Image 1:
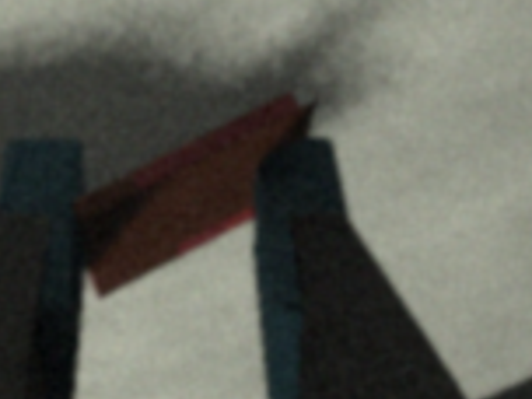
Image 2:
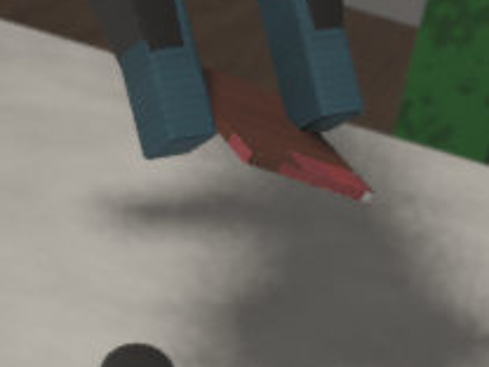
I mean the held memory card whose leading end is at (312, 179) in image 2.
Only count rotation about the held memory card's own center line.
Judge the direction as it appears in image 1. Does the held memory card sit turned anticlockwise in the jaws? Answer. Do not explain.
yes
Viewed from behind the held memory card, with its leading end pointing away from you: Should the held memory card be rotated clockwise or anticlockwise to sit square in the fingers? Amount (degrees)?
28 degrees clockwise
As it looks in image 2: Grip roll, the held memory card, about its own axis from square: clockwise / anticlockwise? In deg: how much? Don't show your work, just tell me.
28 degrees clockwise
